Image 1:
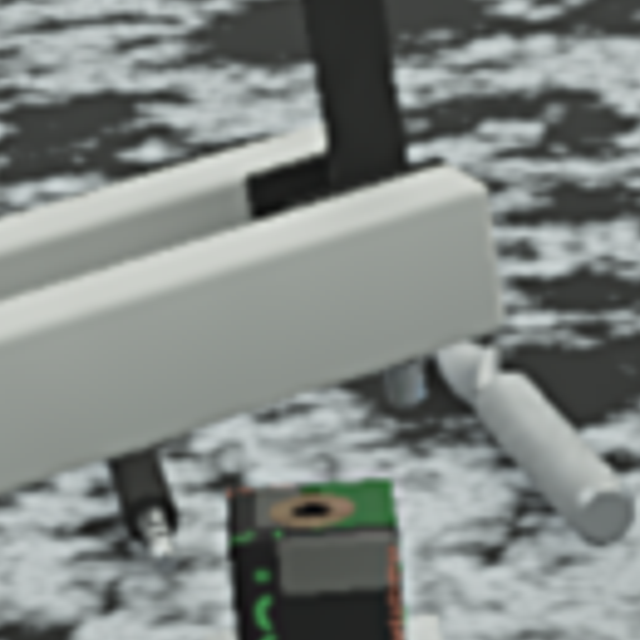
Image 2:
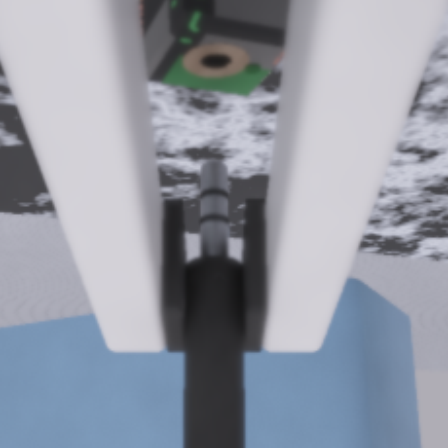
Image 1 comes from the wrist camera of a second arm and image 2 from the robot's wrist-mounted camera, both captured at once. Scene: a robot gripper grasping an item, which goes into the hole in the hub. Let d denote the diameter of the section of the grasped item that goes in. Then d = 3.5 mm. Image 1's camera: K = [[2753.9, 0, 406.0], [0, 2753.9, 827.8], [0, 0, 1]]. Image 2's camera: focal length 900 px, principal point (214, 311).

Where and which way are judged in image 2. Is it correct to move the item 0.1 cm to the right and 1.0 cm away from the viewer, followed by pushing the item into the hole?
Not yet. That move goes the wrong way. Tilt the item's tail end 7° away from the viewer, pivoting on its tip. Shift the item 0.1 cm to the right and 1.0 cm toward the viewer. Then guide it straight in.

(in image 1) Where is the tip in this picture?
(407, 400)

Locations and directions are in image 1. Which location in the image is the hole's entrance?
(311, 510)

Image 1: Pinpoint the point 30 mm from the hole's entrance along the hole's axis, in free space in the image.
(286, 194)

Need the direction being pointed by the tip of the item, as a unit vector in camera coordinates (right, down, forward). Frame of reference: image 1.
[0.15, 0.83, 0.54]

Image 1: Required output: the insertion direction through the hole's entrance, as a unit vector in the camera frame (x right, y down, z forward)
[0.06, 0.88, 0.48]

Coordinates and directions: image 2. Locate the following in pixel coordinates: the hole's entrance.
(216, 60)

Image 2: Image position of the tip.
(214, 164)

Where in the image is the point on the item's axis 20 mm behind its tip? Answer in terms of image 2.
(214, 312)

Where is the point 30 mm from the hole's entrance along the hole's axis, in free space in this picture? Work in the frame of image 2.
(225, 307)

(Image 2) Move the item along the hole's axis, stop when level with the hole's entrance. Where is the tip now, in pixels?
(211, 100)

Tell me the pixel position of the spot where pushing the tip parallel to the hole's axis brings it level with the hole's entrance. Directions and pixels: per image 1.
(412, 490)

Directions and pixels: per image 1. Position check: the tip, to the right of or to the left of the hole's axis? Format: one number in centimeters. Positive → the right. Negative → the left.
1.0
